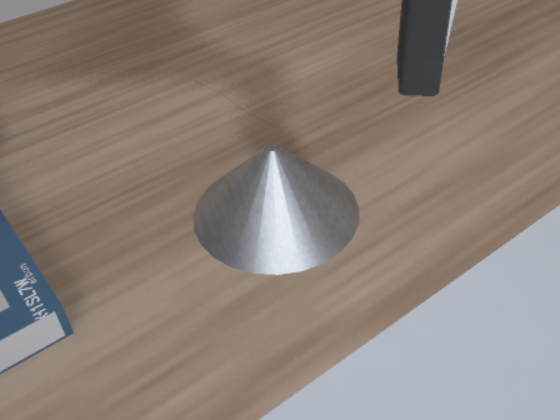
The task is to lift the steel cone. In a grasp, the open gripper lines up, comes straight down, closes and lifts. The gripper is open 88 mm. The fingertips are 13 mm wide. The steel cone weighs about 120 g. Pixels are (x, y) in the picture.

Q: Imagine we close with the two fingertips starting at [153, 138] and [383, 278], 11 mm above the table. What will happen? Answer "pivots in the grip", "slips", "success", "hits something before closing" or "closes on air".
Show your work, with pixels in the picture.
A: Way in: clear.
The fingers overlap it by 11 mm from their tips.
They meet a corner or a slope.
That's too steep for friction to hold.
Answer: slips
